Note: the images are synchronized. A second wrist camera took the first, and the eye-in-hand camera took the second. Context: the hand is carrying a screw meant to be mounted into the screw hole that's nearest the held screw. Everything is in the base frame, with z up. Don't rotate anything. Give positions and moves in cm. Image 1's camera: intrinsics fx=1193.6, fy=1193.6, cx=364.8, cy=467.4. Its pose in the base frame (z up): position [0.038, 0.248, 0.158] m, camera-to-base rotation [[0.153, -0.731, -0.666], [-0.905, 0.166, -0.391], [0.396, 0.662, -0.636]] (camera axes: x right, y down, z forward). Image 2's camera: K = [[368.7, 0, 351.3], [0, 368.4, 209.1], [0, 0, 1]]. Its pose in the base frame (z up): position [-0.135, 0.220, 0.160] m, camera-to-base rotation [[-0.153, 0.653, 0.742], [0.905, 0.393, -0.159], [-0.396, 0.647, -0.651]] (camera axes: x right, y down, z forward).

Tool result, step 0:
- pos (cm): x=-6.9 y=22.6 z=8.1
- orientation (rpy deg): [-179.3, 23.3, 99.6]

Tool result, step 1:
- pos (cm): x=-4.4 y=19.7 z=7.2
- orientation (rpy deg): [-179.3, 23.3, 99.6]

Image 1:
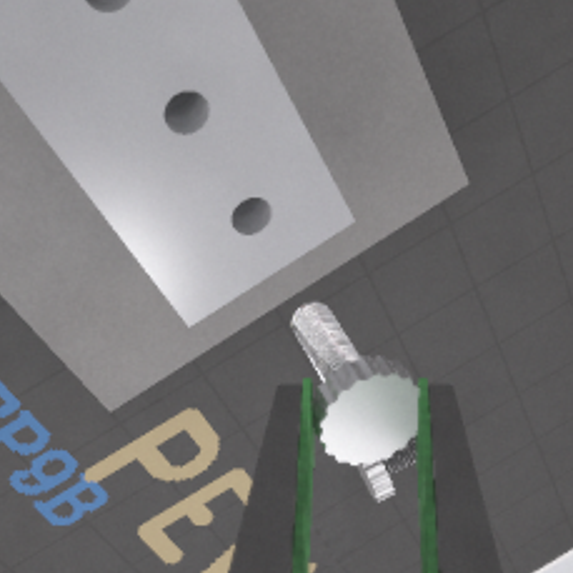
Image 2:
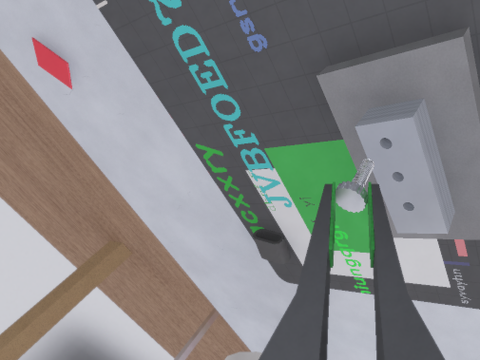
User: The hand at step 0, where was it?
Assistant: x=-6.9 y=22.6 z=8.1

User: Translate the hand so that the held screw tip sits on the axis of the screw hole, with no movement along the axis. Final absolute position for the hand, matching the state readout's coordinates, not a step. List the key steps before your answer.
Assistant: Now at x=-4.4 y=19.7 z=7.2
Move by x=0.3 y=0.1 z=0.0
x: -4.4 + 0.3 = -4.1
y: 19.7 + 0.1 = 19.8
z: 7.2 + 0.0 = 7.2
Answer: x=-4.1 y=19.8 z=7.2

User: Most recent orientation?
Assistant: [-179.3, 23.3, 99.6]
